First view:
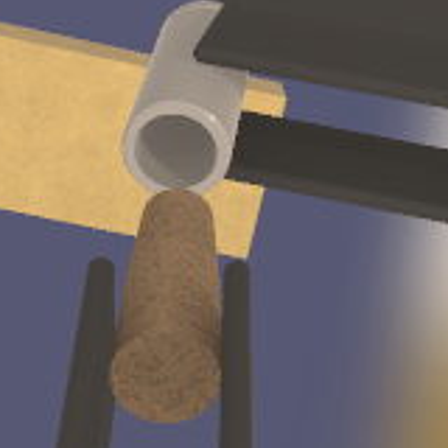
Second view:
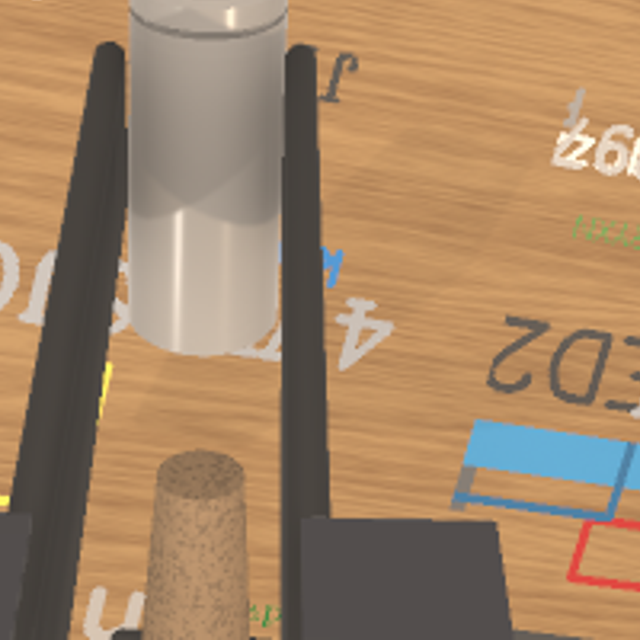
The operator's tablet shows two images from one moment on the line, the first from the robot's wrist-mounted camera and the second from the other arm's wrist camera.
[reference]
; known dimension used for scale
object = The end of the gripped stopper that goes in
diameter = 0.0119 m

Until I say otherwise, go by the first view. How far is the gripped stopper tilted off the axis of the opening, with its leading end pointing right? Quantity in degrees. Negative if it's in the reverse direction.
-5.1
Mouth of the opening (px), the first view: (175, 151)
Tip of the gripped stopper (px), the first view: (177, 219)
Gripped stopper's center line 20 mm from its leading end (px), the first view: (171, 303)
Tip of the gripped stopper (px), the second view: (200, 474)
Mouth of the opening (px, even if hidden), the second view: (203, 314)
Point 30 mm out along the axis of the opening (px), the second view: (198, 543)
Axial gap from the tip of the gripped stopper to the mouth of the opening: 18.5 mm
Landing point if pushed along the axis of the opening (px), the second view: (203, 329)
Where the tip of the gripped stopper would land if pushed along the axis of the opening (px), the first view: (194, 155)
